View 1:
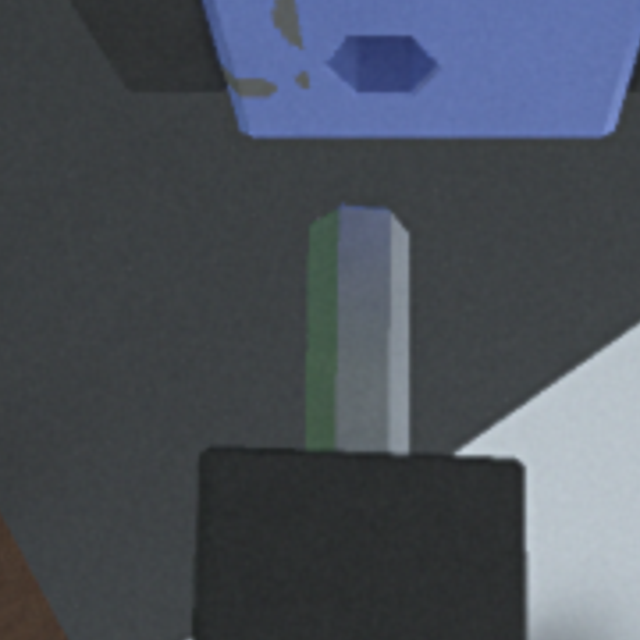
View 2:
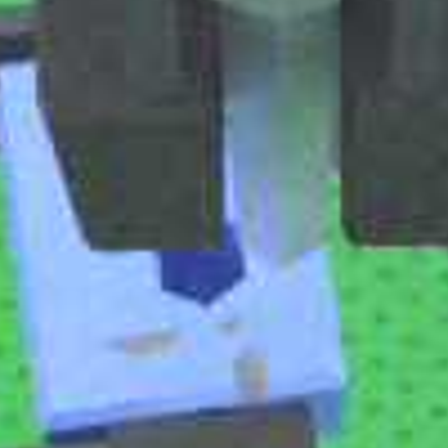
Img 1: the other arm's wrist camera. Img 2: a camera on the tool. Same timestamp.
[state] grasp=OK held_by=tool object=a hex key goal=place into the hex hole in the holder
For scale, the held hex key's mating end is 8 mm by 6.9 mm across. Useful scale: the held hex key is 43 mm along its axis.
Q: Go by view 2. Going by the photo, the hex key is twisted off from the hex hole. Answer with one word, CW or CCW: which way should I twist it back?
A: CCW

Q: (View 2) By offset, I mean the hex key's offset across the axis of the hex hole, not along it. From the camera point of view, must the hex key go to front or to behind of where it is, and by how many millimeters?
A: To behind, 2 mm

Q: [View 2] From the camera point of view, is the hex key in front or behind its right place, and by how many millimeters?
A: In front, 2 mm

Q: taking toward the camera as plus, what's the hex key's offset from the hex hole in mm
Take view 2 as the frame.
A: +2 mm

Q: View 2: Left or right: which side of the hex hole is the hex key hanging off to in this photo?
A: right

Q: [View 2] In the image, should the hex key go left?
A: Yes
